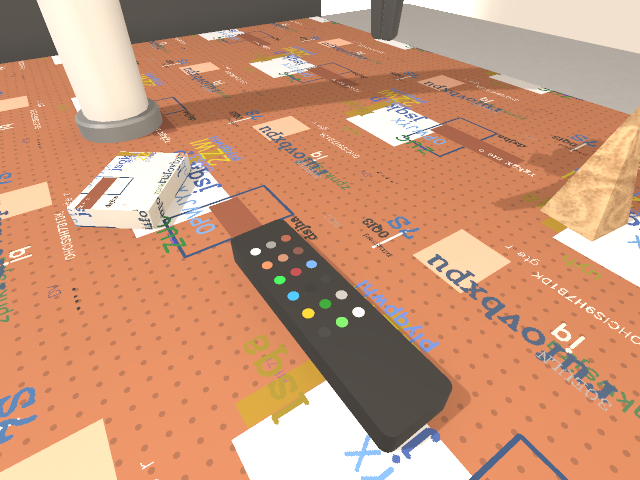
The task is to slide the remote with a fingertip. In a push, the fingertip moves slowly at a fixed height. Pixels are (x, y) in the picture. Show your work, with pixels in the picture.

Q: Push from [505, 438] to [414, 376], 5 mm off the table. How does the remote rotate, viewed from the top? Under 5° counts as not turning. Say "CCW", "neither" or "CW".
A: Center of mass: [321, 309]
The line of the push goes through the center of mass.
That leaves almost no lever to turn it.
Answer: neither
